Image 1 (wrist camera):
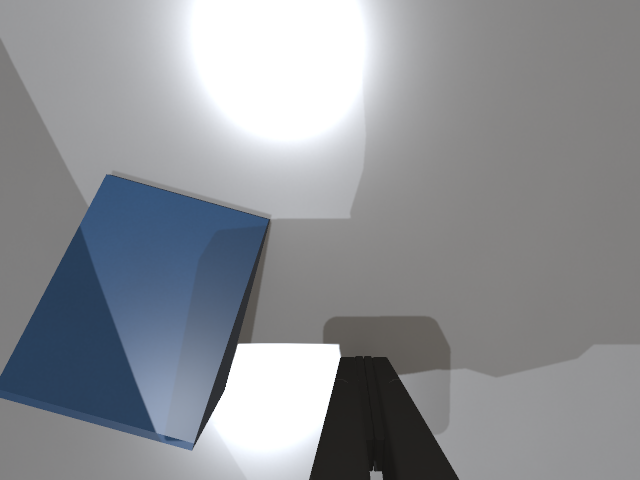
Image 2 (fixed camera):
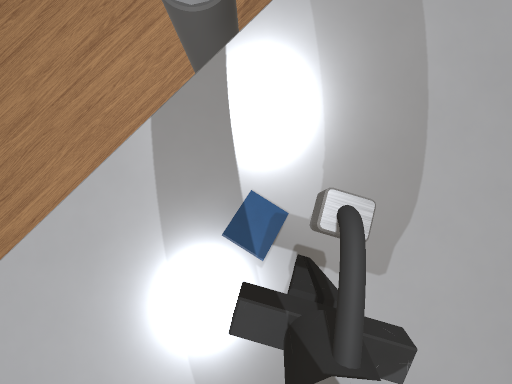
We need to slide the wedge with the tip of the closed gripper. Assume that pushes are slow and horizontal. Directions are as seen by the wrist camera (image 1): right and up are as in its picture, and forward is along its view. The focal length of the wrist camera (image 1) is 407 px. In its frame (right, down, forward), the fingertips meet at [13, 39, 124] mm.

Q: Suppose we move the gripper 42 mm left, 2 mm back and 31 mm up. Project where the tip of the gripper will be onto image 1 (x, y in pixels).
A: [223, 269]

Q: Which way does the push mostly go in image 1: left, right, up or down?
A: left

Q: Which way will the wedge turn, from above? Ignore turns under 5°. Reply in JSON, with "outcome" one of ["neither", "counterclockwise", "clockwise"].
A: {"outcome": "counterclockwise"}
